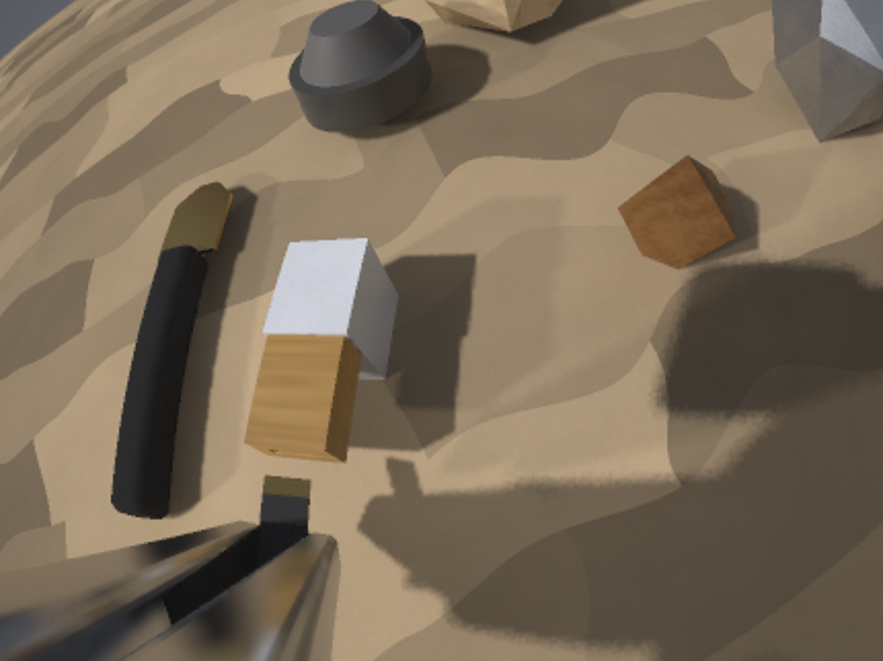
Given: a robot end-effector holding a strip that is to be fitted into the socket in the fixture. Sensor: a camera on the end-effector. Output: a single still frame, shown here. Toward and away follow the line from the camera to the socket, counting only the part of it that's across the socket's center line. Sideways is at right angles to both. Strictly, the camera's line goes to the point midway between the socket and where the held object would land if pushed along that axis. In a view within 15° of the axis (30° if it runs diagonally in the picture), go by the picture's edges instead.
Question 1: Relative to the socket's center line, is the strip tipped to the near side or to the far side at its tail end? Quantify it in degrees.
Near side, 15°
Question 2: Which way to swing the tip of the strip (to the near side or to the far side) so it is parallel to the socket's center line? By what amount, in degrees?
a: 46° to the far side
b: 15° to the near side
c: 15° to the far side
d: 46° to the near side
b
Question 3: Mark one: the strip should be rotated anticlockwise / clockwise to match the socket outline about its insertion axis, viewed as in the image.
anticlockwise
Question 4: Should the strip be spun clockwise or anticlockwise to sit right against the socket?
anticlockwise
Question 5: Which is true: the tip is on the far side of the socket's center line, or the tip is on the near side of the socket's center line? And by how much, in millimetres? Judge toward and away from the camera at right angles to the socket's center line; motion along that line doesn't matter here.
Unclear from this view: somewhere between 5.0 mm to the near side and 6.0 mm to the far side. I'd look again from closer, or from another side.
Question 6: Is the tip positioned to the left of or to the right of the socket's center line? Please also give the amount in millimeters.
Left, 0.7 mm
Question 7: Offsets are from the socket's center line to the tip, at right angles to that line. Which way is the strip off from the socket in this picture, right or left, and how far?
Left, 0.7 mm
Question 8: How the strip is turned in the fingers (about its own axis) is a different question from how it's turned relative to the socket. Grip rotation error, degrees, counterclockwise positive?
-19°
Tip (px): (287, 478)
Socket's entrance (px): (294, 453)
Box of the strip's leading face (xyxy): [264, 474, 311, 481]
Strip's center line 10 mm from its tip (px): (283, 524)
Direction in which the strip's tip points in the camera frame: [-0.16, -0.74, 0.65]
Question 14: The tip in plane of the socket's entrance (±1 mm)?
No
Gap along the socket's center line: 5.6 mm
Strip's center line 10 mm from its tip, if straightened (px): (282, 526)
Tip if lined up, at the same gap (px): (291, 479)
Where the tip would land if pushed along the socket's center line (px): (291, 451)
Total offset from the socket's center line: 1.5 mm
